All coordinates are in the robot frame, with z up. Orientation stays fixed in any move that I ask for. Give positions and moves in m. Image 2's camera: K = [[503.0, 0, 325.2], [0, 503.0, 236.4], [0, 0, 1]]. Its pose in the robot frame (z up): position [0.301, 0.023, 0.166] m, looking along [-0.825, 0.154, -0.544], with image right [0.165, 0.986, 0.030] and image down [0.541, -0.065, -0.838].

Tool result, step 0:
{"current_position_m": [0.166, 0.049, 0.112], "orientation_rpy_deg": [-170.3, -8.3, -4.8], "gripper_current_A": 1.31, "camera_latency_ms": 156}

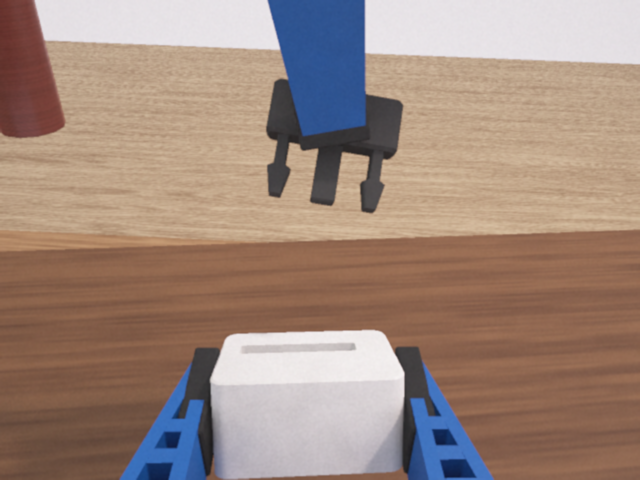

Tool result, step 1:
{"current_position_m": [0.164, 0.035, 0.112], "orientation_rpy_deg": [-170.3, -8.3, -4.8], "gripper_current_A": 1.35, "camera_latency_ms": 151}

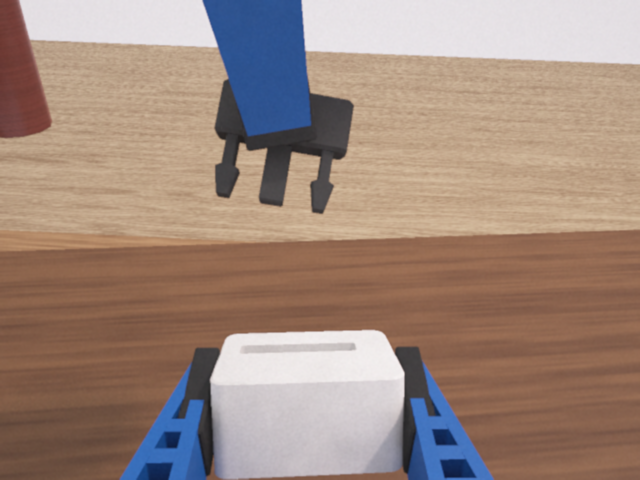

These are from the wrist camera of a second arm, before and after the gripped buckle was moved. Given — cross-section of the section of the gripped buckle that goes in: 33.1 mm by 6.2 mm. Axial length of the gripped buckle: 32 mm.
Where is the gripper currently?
[0.164, 0.035, 0.112]

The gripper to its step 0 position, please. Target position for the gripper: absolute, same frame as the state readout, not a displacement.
[0.166, 0.049, 0.112]

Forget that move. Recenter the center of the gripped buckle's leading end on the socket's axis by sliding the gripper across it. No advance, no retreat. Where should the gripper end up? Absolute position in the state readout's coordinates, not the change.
[0.164, 0.042, 0.112]
